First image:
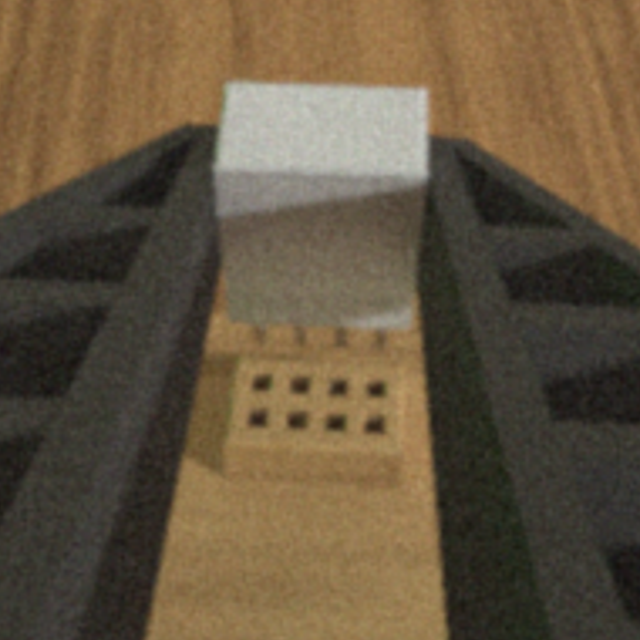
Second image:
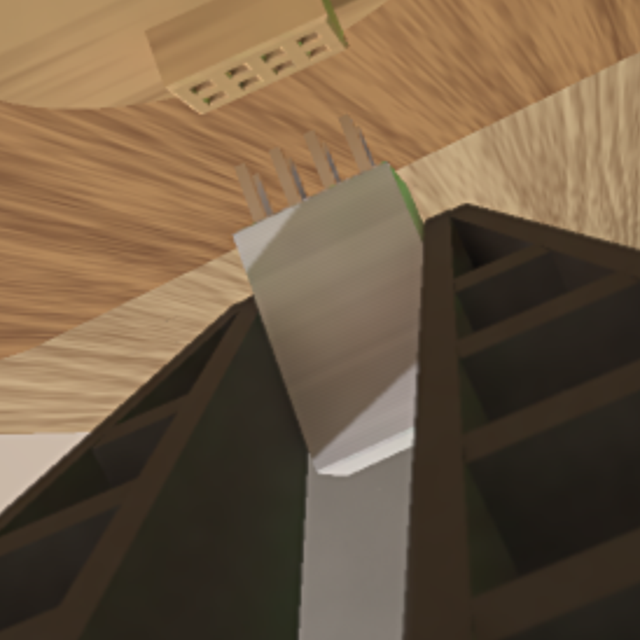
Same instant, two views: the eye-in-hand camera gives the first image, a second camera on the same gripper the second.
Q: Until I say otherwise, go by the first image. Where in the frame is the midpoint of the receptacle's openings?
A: (316, 402)
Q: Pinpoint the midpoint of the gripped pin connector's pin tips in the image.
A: (321, 322)
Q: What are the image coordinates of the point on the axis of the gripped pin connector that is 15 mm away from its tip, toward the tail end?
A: (322, 227)
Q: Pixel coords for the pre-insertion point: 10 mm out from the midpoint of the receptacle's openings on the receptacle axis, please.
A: (319, 339)
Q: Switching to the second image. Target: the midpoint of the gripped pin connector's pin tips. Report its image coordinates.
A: (298, 147)
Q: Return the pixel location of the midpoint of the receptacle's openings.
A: (261, 69)
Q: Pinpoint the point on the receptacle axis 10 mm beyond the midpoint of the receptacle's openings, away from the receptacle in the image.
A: (299, 166)
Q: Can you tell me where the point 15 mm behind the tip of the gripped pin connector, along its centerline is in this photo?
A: (356, 294)
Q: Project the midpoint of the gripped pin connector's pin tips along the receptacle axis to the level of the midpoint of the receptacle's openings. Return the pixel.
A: (272, 80)
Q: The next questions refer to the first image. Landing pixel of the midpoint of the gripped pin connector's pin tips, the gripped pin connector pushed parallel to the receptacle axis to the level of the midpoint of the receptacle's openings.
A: (319, 367)
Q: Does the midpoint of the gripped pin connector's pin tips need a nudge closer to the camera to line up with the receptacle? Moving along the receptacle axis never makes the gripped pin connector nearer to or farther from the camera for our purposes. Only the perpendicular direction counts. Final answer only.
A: Yes
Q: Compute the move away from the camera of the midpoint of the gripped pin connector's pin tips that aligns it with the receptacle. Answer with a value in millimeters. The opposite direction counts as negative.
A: -4
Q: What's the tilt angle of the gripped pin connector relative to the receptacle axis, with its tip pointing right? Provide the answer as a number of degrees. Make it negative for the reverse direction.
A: +1.0
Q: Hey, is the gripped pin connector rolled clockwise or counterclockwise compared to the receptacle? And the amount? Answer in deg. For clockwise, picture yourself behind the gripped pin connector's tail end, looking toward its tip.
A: 1.1 degrees counterclockwise
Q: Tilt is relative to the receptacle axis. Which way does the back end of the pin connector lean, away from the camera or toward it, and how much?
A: Toward the camera, 4.5 degrees.
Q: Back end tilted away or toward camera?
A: toward
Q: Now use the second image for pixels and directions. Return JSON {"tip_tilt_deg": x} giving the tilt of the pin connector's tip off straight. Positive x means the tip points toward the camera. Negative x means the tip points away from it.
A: {"tip_tilt_deg": -4.6}
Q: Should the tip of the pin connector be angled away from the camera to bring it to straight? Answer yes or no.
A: no
